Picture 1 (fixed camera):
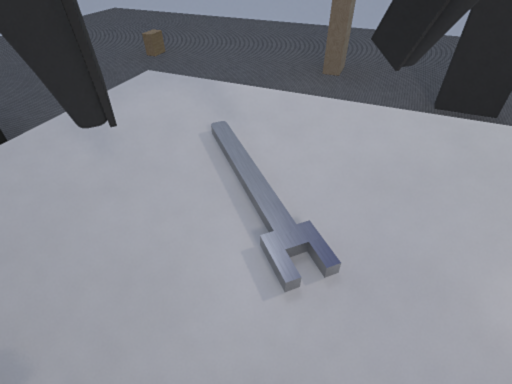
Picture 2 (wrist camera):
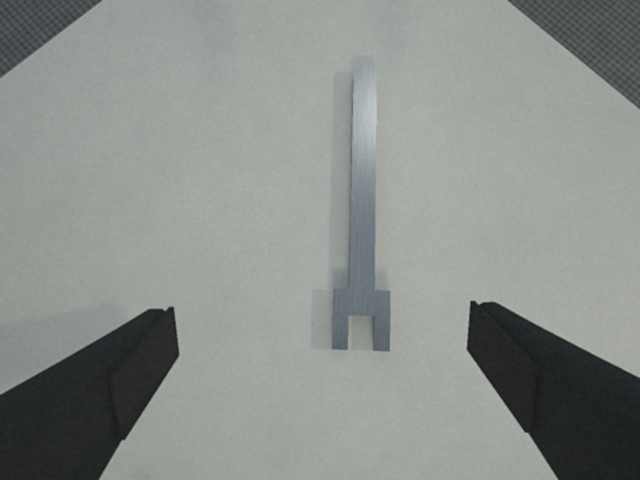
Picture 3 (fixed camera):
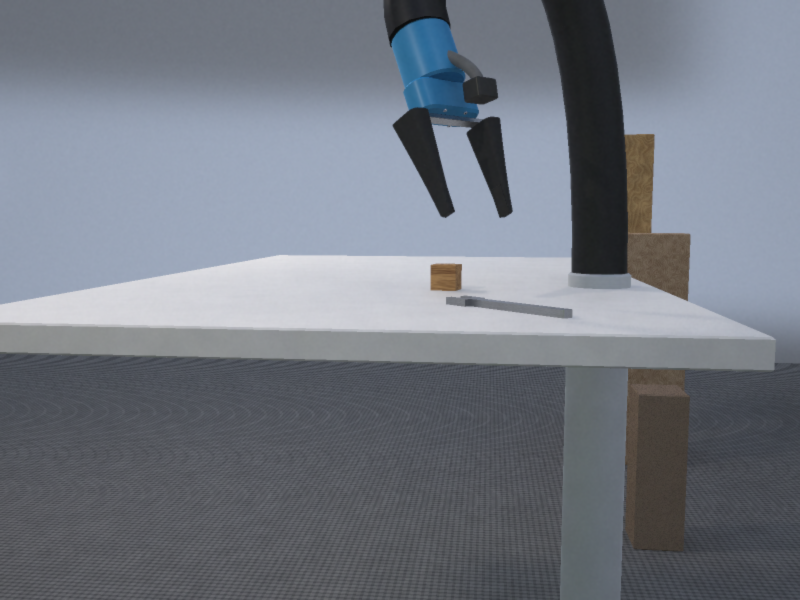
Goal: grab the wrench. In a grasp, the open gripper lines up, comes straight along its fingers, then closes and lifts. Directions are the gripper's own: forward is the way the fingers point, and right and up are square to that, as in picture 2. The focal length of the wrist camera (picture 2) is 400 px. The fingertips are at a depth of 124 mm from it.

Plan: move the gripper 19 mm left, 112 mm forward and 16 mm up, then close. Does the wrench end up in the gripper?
No.

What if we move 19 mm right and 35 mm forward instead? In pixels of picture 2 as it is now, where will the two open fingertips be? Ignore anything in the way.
(255, 288) and (482, 284)

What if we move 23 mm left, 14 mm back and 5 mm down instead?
(80, 372) and (401, 365)

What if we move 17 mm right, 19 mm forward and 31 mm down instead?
(249, 382) and (489, 377)

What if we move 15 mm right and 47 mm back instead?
(174, 439) and (632, 430)

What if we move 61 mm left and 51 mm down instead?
(13, 471) and (277, 466)

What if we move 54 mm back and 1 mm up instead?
(72, 464) and (578, 454)
